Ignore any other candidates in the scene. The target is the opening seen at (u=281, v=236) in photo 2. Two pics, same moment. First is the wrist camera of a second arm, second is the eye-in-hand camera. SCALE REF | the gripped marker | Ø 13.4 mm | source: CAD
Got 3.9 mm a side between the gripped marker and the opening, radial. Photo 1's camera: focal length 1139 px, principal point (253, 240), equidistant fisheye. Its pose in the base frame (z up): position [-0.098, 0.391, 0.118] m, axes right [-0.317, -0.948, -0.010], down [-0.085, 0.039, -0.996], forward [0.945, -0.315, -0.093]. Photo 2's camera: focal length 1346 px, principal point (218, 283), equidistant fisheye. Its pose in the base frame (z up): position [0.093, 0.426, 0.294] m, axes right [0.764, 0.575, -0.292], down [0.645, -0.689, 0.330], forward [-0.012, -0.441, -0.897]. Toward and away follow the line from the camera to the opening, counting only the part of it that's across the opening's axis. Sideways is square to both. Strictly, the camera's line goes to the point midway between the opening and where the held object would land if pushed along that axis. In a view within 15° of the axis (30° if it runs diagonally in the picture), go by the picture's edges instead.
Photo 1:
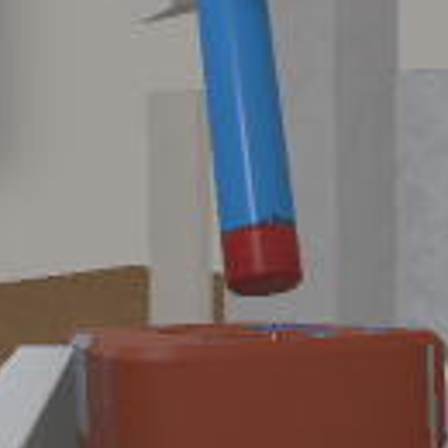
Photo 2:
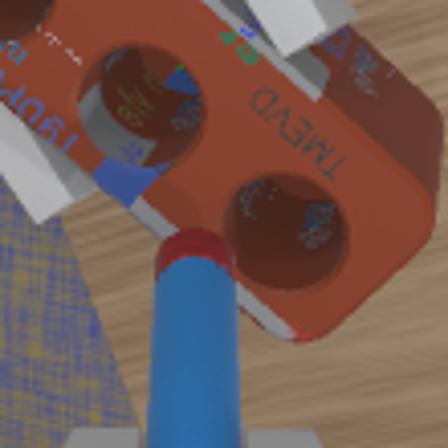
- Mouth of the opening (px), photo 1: (194, 325)
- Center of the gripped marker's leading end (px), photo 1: (265, 288)
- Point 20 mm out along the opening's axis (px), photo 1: (190, 212)
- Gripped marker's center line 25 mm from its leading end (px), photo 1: (249, 152)
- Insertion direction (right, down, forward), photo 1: [0.04, 1.00, -0.05]
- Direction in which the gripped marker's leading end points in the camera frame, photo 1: [0.11, 0.95, -0.28]
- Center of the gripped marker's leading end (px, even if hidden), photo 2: (195, 258)
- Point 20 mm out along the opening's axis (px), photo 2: (263, 287)
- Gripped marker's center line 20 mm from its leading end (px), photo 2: (194, 330)
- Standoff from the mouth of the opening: 6 mm
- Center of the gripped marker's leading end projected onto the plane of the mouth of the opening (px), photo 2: (202, 244)
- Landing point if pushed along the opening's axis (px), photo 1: (266, 323)

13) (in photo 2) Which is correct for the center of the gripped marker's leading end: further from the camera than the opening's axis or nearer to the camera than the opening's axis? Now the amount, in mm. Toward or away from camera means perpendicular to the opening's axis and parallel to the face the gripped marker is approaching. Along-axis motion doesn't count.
Further, 7 mm

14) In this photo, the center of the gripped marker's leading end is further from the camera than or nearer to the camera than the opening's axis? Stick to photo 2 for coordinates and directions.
Further

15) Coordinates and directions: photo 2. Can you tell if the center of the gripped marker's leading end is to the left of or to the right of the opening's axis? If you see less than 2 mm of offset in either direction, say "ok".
Left

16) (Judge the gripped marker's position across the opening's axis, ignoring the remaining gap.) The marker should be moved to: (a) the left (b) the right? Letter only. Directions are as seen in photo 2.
b

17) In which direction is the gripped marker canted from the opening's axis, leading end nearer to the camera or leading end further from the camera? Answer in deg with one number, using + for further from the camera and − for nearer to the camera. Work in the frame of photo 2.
-4

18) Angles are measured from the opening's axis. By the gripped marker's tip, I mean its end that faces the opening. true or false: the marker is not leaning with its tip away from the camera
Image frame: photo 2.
true

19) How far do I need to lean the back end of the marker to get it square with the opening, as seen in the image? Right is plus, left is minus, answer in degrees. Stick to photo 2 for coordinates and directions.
-14°

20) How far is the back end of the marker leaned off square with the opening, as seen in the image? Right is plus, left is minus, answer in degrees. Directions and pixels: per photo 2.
14°

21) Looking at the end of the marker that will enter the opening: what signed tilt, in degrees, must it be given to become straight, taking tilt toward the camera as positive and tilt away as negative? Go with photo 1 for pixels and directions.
-14°

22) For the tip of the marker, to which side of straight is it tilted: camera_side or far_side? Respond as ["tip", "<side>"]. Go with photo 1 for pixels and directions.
["tip", "camera_side"]

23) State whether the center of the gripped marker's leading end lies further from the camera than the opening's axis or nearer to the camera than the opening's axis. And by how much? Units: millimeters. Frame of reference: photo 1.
Nearer, 6 mm
